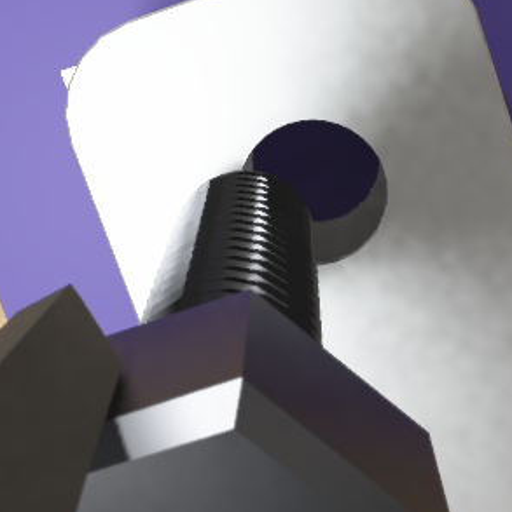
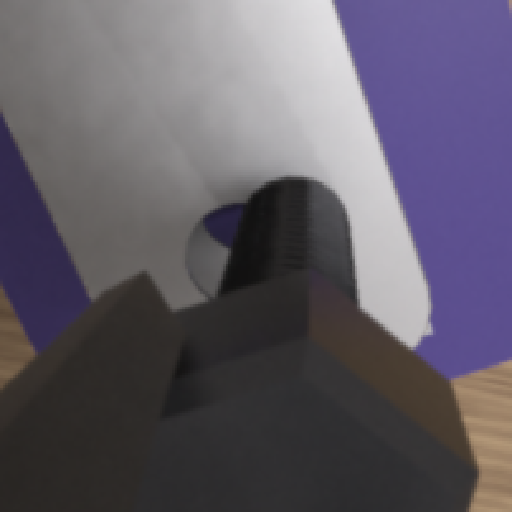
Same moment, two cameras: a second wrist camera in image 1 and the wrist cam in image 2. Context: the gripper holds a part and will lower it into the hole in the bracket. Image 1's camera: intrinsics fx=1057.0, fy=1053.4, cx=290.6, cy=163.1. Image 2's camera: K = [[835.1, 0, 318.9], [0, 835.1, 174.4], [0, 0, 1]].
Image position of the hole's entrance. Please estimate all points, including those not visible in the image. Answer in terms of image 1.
(312, 193)

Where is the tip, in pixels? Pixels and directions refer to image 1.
(245, 235)

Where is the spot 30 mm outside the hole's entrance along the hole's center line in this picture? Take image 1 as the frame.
(307, 247)

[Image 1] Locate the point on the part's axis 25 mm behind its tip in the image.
(236, 300)

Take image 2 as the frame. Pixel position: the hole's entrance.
(243, 257)

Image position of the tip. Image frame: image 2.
(295, 227)

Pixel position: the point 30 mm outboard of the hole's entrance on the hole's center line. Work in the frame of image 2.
(233, 339)

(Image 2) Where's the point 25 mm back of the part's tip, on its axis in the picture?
(290, 278)

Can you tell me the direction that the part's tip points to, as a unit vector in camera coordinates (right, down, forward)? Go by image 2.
[0.00, -0.24, 0.97]

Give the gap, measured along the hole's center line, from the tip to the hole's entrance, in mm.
1

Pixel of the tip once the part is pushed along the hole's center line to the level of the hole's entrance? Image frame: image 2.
(295, 225)

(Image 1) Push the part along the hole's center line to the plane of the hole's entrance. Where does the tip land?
(246, 233)

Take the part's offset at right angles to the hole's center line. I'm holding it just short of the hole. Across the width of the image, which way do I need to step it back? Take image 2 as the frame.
To the left.

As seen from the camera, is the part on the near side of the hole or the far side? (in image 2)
near

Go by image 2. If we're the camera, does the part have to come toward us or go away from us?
away from us

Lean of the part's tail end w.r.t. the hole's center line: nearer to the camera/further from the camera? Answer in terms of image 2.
nearer

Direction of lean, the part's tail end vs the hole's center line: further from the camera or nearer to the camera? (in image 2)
nearer

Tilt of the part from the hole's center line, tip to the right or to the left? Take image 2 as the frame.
right

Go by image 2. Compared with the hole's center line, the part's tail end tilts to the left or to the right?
left
